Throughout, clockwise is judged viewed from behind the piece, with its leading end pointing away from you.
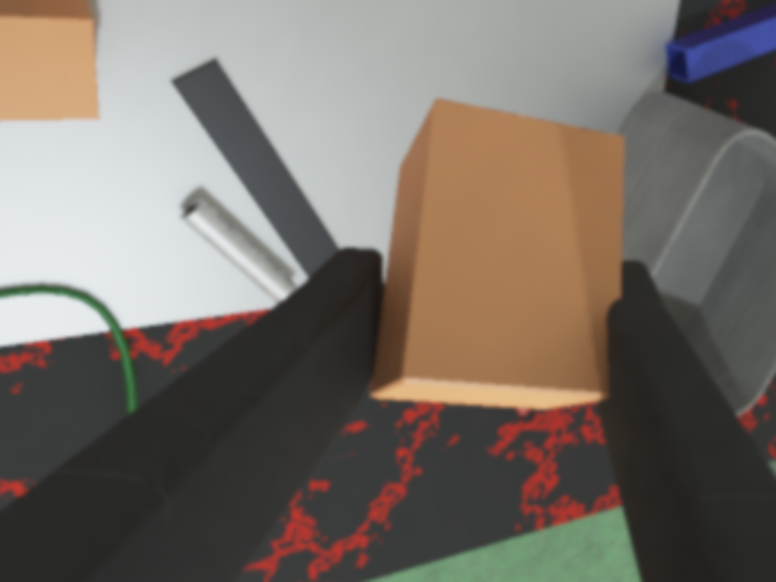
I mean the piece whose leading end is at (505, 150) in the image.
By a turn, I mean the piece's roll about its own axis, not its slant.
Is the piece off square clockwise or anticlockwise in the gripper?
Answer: clockwise

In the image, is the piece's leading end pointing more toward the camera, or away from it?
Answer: away
